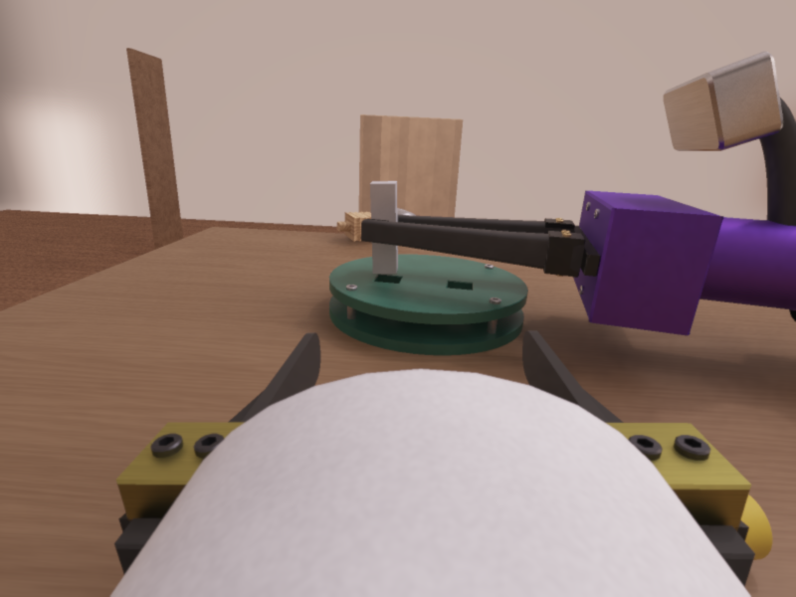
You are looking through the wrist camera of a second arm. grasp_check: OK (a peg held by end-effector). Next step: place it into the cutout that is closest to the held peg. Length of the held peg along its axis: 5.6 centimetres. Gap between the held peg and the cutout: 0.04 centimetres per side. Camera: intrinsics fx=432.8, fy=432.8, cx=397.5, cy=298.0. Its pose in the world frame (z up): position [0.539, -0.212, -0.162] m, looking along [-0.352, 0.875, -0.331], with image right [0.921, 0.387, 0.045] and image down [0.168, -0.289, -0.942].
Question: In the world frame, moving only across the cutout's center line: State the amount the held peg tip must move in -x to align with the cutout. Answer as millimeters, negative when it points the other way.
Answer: -4
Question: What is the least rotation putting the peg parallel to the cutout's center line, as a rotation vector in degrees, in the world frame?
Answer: [-2, 3, 0]
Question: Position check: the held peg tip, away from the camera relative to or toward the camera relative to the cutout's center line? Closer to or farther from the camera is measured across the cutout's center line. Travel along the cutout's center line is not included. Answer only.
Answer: Away
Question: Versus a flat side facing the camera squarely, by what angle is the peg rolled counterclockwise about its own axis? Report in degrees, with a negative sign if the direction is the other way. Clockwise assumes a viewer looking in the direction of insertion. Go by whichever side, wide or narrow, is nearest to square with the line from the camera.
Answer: -5
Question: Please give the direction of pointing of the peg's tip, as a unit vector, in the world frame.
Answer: [0.05, 0.03, -1.00]
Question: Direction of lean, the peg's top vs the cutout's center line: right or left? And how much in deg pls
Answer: Left, 3°
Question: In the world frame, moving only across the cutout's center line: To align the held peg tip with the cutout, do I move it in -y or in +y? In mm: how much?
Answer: -y, 5 mm
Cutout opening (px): (388, 278)
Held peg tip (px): (385, 270)
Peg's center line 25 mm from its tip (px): (384, 232)
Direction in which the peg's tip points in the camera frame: [0.01, 0.94, 0.34]
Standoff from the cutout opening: 4 mm
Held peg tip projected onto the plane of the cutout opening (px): (385, 275)
